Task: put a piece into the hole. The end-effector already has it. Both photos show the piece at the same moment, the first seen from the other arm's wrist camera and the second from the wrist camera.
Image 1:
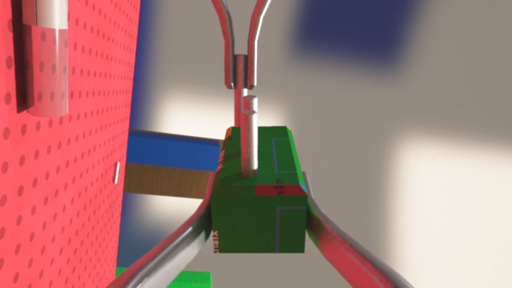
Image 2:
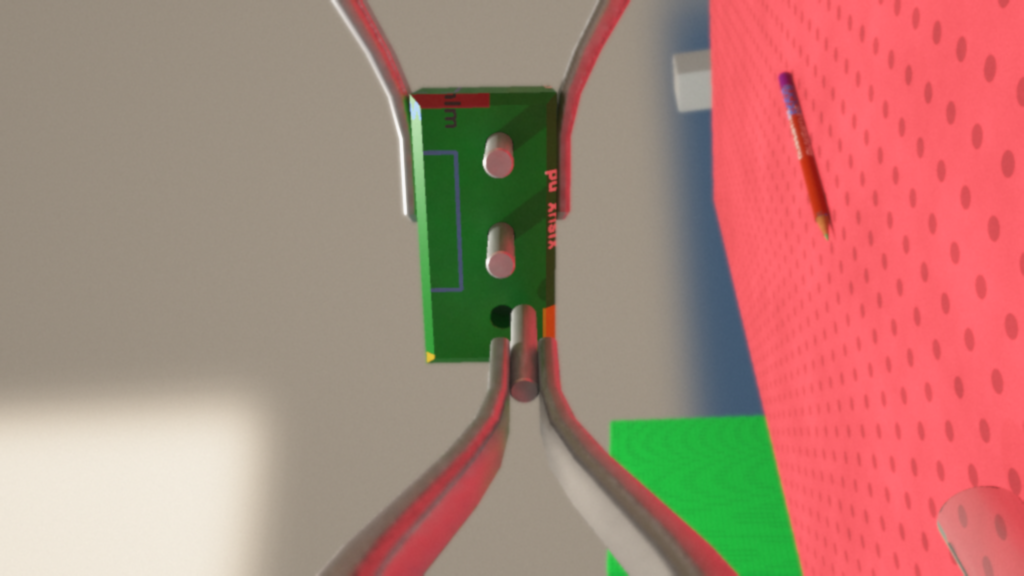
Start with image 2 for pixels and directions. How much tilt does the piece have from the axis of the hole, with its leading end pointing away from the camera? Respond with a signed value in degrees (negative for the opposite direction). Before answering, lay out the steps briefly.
If it were straight, the piece would be seen about 22° from end-on
It's seen about 28° from end-on
Its rear end leans 28 - 22 = 6° away from the camera, so its leading end points towards the camera
=> -6
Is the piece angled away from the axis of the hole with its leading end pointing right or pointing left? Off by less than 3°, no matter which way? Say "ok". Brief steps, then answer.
Leading end at (523, 314)
20 mm back along its center line: (524, 365)
If it were straight, that would be at (526, 354)
The difference has a component of 2.6 px left
At about 5.44 px/mm, that's 2.6 / 5.44 = 0.5 mm
Its rear end leans asin(0.5 / 20) = 1° that way, so its leading end points right
=> ok
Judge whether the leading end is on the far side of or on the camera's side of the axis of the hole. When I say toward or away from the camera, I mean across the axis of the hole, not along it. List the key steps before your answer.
Image 2: leading end at (523, 314), hole at (502, 317)
Image 1: leading end at (240, 126), hole at (251, 133)
Let g be the gap along the axis, d the offset away from image 2's camera, and s the offset to the right in image 2
s ≈ 4.5 mm
In image 2 it looks -0.6 mm out along the axis: 0.37 g + 0.93 d - 0.04 s = -0.6
In image 1 it looks 3.0 mm out along the axis: 0.94 g + 0.35 d = 3.0
Solving: g = 3.9 mm, d = -2.0 mm
=> Camera's side
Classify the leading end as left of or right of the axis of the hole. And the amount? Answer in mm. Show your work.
Leading end at (523, 314), hole at (502, 317)
Gap along the axis ≈ 3.9 mm
Pushed straight in, it lands at (523, 307)
Its miss has a component of 20.6 px right
Scale that way ≈ 4.63 px/mm
Offset = 20.6 / 4.63 = 4.4 mm
=> Right, 4.4 mm
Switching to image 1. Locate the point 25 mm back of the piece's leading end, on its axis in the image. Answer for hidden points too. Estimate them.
(240, 63)
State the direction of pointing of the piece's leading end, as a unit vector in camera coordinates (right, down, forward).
[-0.02, 0.96, 0.27]
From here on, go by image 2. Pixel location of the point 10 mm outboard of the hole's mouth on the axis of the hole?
(502, 335)
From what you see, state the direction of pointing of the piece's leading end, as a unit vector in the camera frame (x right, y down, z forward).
[0.01, -0.43, 0.90]
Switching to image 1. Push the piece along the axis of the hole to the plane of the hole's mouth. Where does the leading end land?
(240, 135)
